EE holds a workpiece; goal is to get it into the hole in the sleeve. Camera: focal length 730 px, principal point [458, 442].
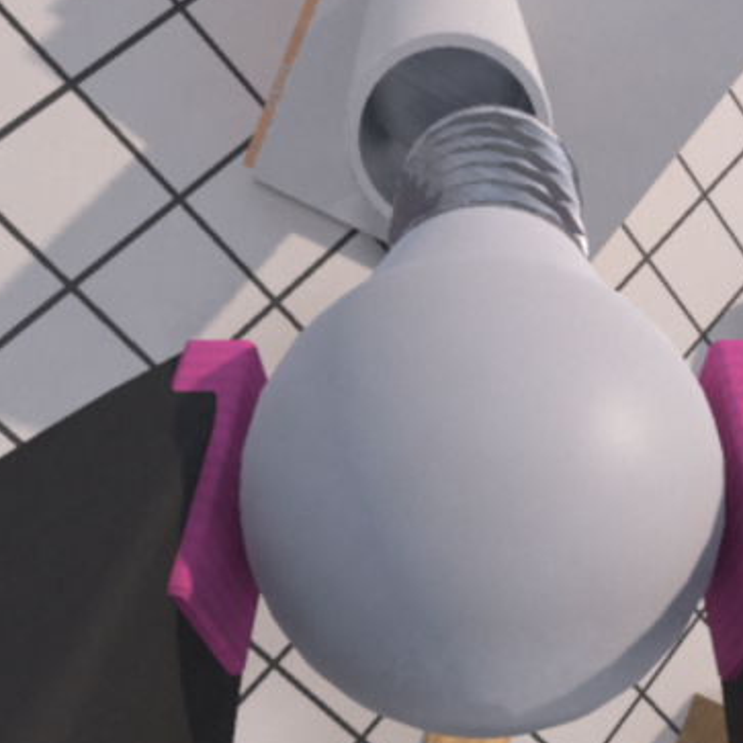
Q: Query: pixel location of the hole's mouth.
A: [448, 144]
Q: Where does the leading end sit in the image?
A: [488, 191]
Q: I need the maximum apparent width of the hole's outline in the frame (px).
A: 181 px
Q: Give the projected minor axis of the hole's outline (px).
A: 179 px
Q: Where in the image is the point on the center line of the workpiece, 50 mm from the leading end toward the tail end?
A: [480, 458]
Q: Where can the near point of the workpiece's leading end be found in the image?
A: [481, 108]
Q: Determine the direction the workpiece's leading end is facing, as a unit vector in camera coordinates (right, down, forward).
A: [0.04, -0.75, 0.66]
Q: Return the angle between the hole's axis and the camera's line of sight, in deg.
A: 23 degrees
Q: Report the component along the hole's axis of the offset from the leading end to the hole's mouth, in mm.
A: 12 mm
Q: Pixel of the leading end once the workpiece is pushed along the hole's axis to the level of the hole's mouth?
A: [483, 154]
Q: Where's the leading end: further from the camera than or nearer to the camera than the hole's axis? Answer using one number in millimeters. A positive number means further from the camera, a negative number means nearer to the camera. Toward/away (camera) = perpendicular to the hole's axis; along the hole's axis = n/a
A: 2
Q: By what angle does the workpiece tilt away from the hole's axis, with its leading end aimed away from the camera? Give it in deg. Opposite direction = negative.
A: -3
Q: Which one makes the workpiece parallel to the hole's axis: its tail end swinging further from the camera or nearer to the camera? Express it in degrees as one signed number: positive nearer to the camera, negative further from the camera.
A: 3
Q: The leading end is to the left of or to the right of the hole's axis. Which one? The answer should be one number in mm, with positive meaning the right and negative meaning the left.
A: 5
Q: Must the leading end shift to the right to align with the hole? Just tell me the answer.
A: No
